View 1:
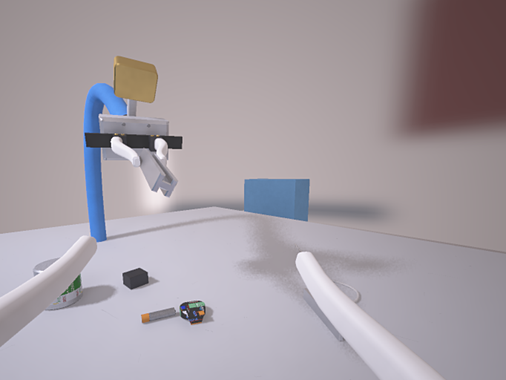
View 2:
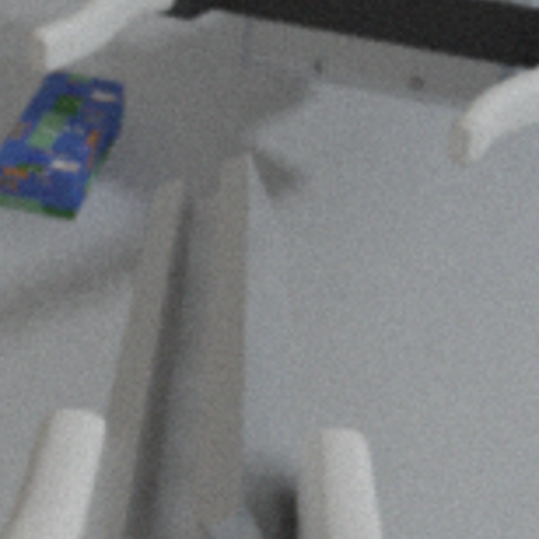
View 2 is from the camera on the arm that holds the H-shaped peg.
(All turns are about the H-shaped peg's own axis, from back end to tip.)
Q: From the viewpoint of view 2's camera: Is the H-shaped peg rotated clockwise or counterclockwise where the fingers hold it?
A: Counterclockwise

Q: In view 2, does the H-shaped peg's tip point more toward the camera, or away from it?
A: Away

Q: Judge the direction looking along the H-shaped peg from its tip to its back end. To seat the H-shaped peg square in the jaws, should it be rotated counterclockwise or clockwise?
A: Counterclockwise
